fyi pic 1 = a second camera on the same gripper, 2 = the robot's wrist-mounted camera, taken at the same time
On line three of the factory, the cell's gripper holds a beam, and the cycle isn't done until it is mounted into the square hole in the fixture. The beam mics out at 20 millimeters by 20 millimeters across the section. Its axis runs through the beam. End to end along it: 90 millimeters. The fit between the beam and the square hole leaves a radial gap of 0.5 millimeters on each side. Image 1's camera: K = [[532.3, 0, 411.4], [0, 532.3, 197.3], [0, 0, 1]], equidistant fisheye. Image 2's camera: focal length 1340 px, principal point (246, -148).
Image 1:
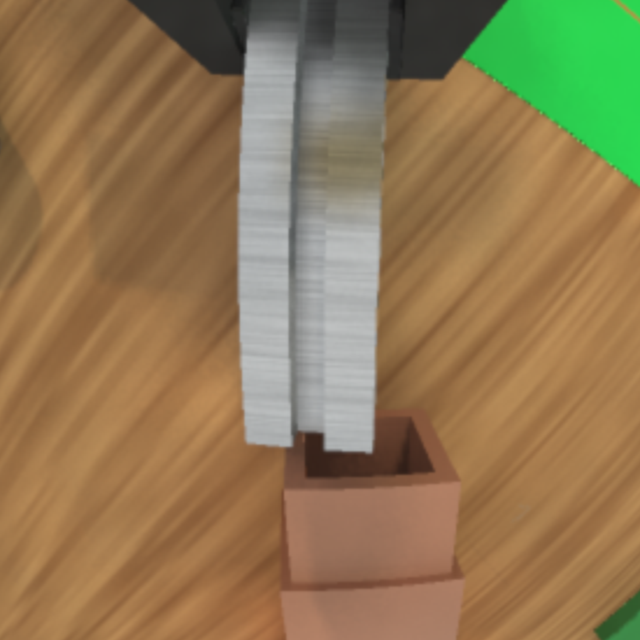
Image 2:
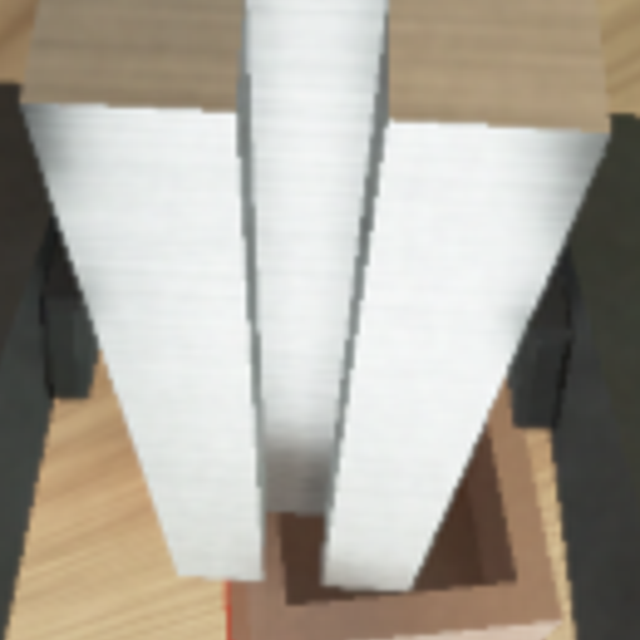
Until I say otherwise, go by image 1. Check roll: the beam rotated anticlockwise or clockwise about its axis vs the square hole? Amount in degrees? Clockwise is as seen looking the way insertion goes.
9° clockwise

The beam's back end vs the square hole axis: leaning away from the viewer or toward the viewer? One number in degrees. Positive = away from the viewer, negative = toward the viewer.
0
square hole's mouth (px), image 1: (363, 444)
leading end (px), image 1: (316, 419)
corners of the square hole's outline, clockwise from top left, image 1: (303, 418), (410, 416), (435, 472), (305, 478)
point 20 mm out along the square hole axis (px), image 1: (365, 340)
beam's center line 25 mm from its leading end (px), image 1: (315, 280)
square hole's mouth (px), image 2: (384, 469)
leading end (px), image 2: (297, 460)
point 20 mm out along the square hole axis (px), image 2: (399, 410)
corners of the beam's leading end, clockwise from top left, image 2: (198, 343), (406, 356), (408, 591), (178, 575)
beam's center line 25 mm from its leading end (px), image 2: (300, 379)
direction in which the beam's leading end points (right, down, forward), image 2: [0.02, 0.61, 0.79]
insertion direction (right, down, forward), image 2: [0.02, 0.61, 0.79]
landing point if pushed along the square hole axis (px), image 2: (297, 474)
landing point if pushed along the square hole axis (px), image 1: (316, 444)
